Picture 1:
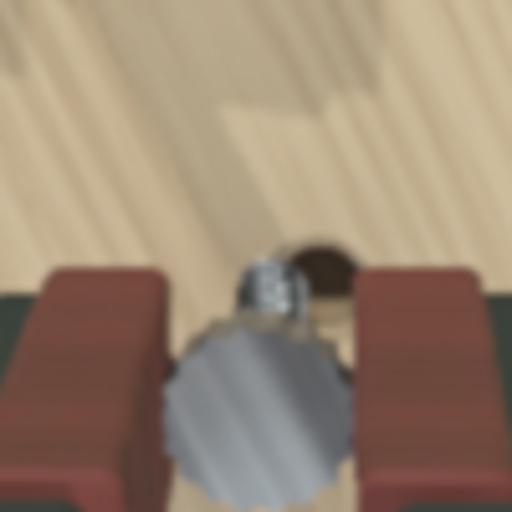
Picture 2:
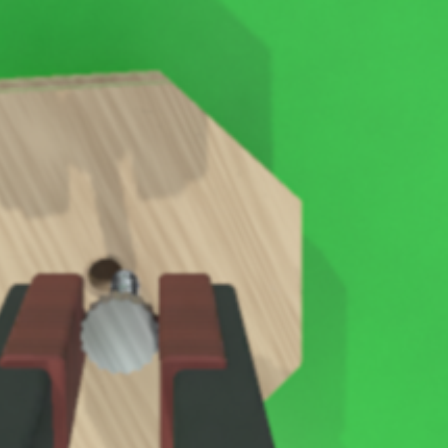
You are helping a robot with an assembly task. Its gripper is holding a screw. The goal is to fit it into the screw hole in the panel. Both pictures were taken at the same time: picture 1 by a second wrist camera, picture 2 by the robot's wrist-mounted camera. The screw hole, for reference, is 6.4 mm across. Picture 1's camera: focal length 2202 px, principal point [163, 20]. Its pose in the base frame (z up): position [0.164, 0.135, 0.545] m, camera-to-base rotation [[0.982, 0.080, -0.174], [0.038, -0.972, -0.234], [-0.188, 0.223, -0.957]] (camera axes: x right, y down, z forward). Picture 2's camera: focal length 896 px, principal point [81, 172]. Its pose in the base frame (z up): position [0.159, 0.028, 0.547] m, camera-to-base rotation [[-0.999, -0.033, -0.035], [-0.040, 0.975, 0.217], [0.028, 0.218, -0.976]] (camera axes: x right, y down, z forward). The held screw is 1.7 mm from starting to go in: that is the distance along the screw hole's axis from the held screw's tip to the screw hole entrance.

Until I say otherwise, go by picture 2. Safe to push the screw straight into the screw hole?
No. Tilt the screw's rear end 6 degrees to the right, pivoting on its tip. Move the screw 3.1 mm to the left and 1.2 mm toward the viewer. Then slide it straight in.
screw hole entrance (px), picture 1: [319, 291]
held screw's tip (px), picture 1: [271, 288]
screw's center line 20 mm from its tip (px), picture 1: [260, 398]
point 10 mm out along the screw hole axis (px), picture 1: [301, 342]
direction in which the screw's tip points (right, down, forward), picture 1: [0.08, -0.22, 0.97]
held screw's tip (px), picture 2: [125, 282]
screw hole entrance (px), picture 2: [106, 276]
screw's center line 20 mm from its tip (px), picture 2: [121, 327]
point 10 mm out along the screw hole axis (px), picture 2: [109, 296]
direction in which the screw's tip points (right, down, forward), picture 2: [0.08, -0.22, 0.97]
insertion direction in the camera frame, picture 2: [-0.03, -0.22, 0.98]
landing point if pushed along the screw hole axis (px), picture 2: [124, 279]
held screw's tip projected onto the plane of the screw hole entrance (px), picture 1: [274, 280]
